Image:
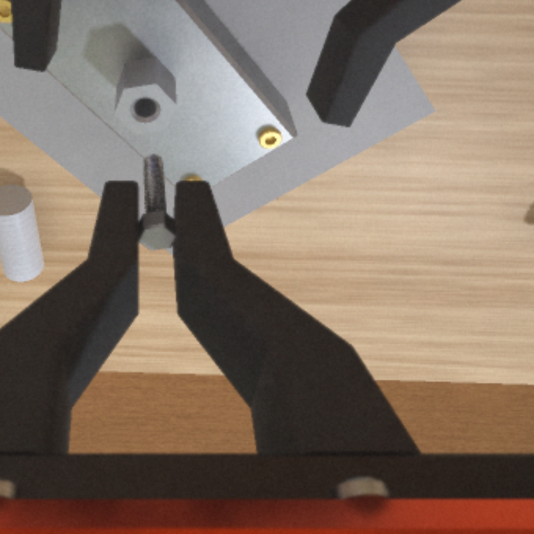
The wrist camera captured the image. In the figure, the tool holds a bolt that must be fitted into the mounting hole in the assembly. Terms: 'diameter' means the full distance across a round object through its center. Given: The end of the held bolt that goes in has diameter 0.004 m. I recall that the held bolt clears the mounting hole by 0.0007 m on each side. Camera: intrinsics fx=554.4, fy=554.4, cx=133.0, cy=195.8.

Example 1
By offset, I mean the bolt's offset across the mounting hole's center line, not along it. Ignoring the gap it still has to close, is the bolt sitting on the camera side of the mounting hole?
Yes

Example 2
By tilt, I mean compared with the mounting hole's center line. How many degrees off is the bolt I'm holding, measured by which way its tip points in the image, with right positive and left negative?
-2°

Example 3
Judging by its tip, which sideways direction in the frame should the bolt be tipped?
Right

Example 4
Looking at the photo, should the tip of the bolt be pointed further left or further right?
It should be pointed further right.

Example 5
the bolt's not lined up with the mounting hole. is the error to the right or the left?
to the right

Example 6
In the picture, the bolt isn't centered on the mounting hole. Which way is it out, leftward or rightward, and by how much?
Rightward, 1.8 mm
